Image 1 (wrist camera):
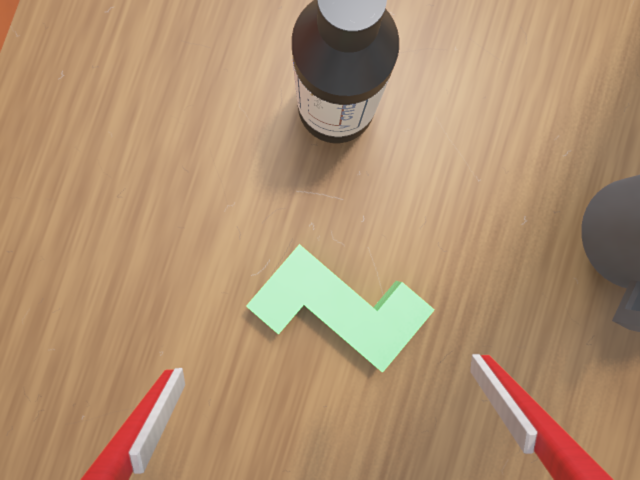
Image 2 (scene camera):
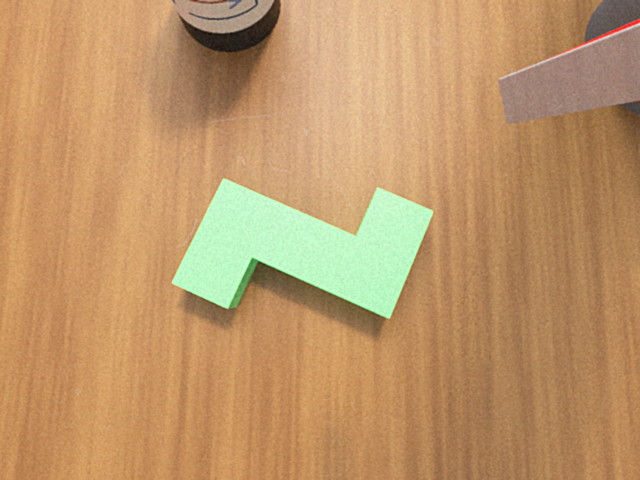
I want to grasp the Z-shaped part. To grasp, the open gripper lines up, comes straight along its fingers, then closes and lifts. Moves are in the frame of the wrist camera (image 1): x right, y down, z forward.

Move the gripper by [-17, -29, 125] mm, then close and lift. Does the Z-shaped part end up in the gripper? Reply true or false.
false

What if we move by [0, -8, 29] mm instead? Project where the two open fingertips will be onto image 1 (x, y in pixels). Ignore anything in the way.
[210, 329] and [440, 319]

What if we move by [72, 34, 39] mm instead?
[388, 421] and [601, 411]
